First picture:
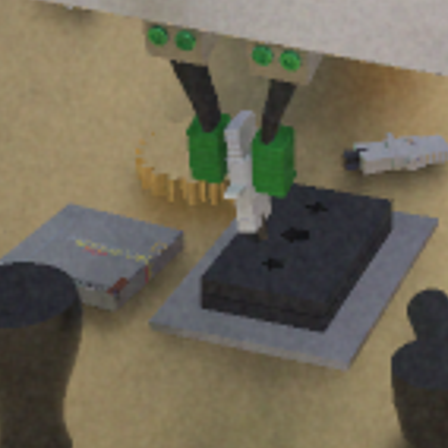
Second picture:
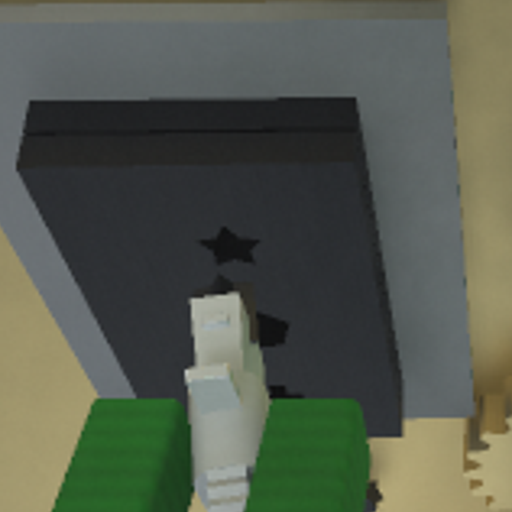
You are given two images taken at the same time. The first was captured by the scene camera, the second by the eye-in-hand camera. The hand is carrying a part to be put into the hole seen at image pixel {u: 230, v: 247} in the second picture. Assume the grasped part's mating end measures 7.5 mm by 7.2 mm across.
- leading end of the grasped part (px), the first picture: (258, 237)
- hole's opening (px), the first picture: (274, 263)
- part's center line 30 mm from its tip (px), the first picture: (244, 149)
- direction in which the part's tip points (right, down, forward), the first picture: [0.13, 0.86, 0.50]
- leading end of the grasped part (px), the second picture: (225, 291)
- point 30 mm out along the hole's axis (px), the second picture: (213, 437)
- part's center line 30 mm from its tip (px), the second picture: (240, 500)
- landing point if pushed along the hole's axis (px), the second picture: (232, 209)
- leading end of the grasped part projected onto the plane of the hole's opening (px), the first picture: (259, 274)
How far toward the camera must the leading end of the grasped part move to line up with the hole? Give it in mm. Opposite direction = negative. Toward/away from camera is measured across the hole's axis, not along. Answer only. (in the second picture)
-7.9
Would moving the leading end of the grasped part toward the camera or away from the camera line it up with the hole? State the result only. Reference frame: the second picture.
away
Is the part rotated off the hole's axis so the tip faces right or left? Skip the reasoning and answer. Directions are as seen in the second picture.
left
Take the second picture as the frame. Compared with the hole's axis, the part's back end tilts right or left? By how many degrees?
right, 7°
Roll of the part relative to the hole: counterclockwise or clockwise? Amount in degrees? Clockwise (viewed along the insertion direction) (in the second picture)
counterclockwise, 1°
